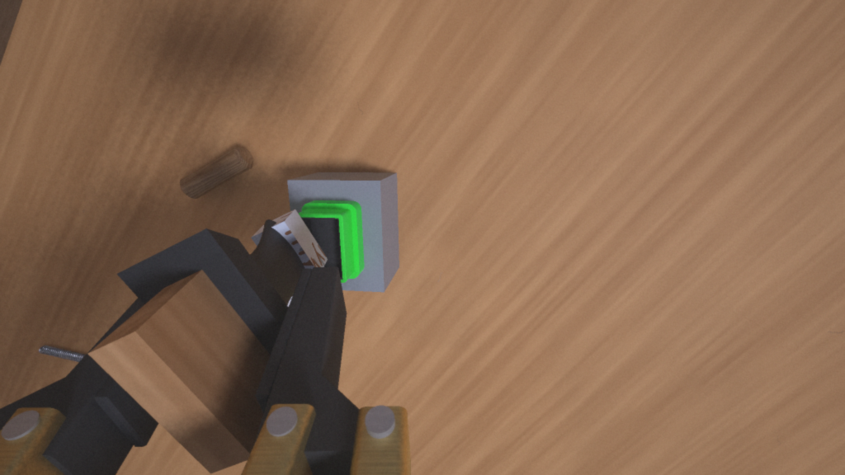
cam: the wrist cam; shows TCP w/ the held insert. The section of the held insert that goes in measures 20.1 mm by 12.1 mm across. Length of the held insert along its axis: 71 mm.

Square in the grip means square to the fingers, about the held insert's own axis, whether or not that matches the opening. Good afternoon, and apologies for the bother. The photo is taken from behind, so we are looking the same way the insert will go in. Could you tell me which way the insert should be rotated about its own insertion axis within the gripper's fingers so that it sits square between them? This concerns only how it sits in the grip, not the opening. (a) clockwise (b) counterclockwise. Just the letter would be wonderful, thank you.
a

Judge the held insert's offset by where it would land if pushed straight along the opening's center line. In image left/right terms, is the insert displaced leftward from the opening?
Yes

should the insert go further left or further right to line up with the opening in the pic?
further right

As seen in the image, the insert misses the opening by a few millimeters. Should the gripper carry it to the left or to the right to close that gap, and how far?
To the right, 4.7 mm

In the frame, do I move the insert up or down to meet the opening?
down

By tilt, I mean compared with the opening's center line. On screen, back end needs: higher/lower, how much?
Higher, 9°

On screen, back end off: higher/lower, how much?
Lower, 9°

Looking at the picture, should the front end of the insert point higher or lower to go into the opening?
lower

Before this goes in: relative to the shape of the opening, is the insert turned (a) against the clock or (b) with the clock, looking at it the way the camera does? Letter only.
a

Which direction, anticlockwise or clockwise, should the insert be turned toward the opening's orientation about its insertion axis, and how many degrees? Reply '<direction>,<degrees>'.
clockwise,25

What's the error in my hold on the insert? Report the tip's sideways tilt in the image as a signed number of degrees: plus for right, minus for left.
-8°

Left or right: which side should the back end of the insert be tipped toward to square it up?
Left

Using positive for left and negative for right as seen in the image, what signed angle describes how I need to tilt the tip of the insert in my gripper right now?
-8°
